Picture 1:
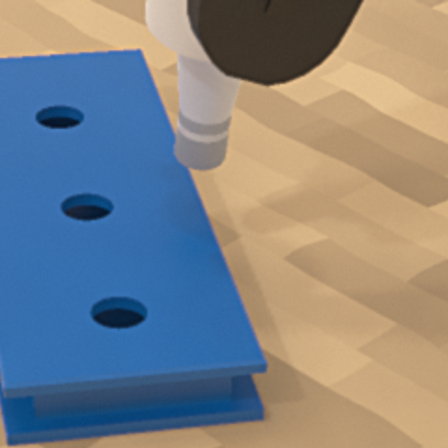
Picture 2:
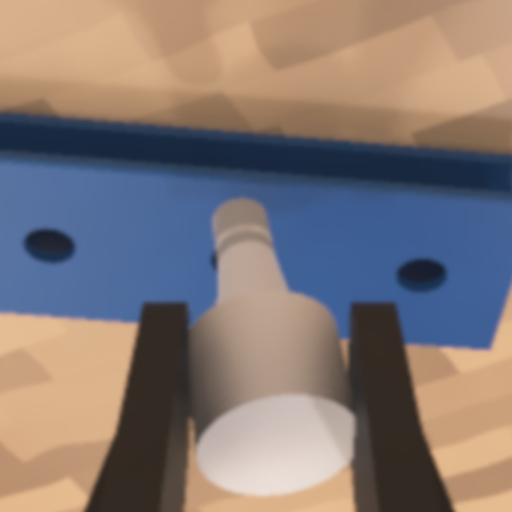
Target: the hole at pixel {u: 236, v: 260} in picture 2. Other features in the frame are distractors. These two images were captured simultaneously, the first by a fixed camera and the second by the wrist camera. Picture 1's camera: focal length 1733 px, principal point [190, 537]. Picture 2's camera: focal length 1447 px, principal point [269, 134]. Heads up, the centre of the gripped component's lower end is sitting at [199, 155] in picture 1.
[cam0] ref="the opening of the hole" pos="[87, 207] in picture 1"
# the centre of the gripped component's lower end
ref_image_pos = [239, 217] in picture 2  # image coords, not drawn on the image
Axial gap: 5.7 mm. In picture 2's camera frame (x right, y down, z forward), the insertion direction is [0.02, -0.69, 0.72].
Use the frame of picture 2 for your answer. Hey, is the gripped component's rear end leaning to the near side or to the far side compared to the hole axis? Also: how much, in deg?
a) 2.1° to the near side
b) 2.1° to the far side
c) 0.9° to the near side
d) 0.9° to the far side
a
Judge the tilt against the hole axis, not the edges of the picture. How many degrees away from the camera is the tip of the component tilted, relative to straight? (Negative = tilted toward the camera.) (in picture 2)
2.1°
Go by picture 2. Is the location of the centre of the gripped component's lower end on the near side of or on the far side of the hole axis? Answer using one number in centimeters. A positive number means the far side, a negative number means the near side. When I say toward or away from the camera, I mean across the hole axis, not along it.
-1.43
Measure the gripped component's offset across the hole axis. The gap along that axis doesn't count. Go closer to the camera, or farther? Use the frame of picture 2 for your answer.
Farther.
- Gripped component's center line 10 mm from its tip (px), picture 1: [208, 87]
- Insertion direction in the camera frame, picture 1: [-0.03, 0.75, 0.66]
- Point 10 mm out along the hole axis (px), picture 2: [233, 323]
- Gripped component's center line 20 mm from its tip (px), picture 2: [262, 349]
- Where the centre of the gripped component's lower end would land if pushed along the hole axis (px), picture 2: [240, 182]
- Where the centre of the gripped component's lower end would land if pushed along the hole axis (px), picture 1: [198, 195]
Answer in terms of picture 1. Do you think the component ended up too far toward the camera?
No
